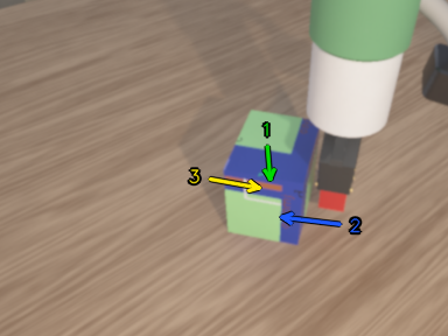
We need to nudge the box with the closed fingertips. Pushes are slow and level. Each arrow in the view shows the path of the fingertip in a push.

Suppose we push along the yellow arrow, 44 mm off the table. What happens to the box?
It slides, and turns counterclockwise by about 15° (seen from above).
